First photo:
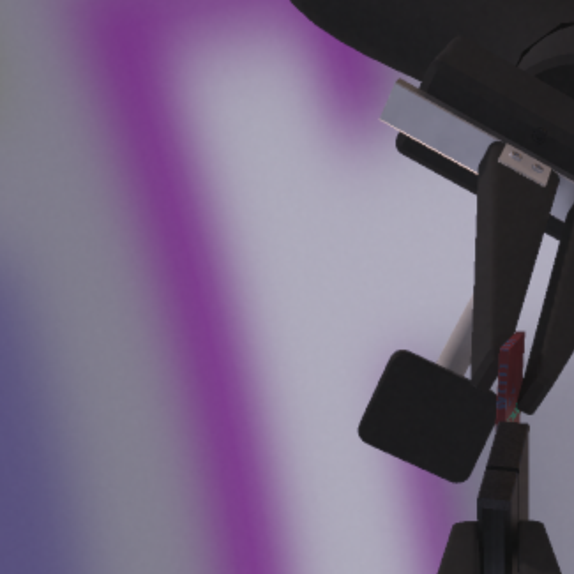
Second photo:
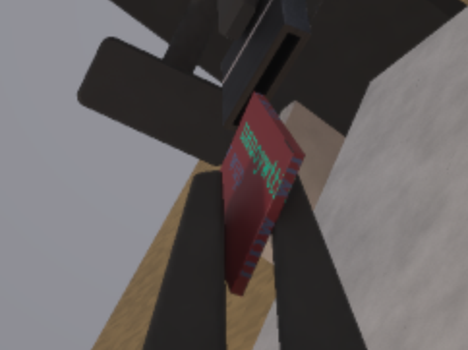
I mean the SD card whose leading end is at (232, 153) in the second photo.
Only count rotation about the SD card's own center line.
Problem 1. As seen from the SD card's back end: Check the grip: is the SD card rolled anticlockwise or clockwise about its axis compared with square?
Clockwise
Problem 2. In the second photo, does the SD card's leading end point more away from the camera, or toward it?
Away
